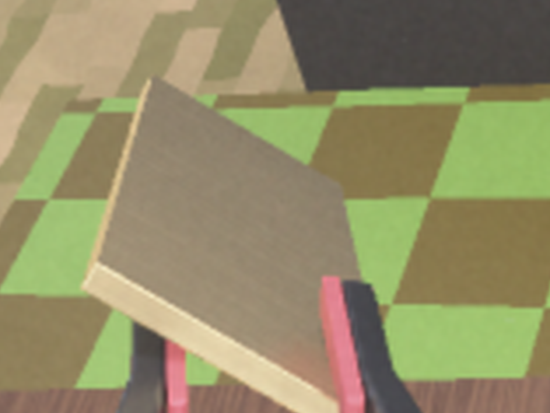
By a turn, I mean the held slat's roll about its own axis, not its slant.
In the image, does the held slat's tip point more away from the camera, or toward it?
Away
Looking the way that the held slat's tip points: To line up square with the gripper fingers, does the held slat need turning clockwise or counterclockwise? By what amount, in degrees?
Counterclockwise, 31 deg
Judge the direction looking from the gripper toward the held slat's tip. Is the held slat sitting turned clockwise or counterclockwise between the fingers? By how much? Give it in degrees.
Clockwise, 31 deg
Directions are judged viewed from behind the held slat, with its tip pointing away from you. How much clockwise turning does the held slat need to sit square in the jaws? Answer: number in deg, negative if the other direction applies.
-31
